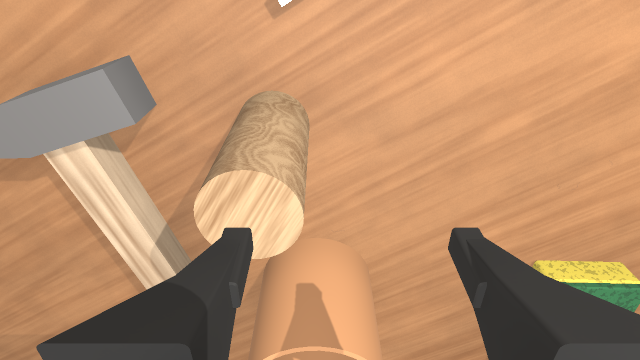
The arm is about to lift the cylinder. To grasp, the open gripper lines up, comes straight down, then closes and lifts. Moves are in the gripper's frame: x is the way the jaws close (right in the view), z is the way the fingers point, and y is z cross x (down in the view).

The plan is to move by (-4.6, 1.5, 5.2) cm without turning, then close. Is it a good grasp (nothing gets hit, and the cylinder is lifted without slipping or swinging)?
Yes
